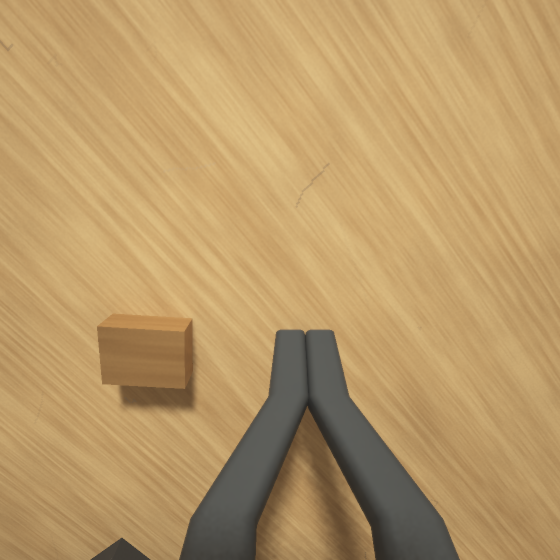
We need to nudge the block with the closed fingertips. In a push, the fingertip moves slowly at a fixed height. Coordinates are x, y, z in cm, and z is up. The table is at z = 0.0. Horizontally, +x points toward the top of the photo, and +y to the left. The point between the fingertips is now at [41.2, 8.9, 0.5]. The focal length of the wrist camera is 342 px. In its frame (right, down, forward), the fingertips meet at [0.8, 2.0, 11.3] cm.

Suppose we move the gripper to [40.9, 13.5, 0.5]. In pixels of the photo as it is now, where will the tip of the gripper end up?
[166, 349]

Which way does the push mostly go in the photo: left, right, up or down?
left

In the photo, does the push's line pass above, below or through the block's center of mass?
Through it

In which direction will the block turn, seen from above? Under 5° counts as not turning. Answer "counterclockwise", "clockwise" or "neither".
neither

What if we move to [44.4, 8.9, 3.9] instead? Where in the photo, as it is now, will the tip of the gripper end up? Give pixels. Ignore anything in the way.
[319, 272]
